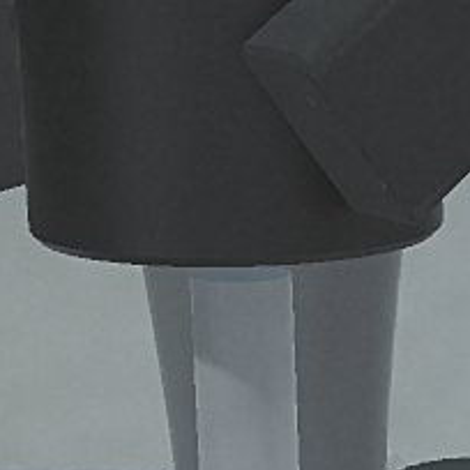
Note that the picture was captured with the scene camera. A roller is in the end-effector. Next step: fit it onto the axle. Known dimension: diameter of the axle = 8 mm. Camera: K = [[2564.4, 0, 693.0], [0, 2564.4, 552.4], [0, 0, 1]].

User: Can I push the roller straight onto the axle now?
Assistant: Yes. It's lined up and straight, so slide it straight on.
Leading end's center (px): [239, 233]
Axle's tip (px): [240, 273]
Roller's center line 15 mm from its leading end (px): [230, 41]
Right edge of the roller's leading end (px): [442, 228]
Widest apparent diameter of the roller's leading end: 412 px
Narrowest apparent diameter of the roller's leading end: 67 px
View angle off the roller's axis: 81°
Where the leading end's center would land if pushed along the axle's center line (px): [240, 273]
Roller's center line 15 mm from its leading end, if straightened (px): [230, 41]
